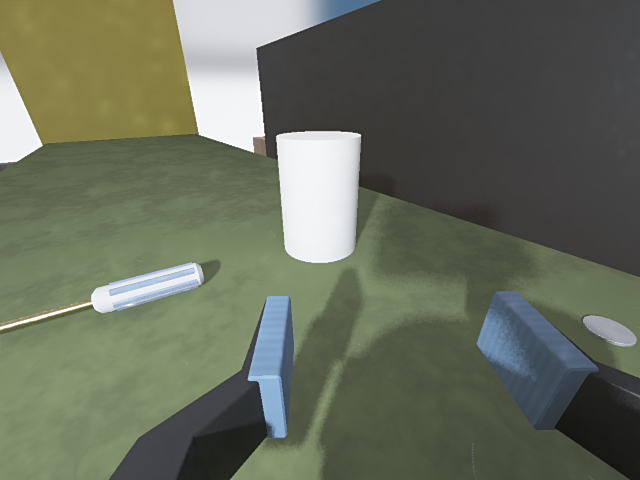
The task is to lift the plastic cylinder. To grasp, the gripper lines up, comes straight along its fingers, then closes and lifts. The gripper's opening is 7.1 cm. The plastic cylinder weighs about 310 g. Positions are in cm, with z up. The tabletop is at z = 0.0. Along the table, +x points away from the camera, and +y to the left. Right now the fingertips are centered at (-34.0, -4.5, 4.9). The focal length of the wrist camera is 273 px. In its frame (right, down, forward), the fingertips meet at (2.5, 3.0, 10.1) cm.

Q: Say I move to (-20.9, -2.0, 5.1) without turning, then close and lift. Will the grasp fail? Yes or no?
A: Yes

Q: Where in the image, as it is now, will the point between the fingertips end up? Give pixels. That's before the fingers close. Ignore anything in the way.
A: (320, 202)
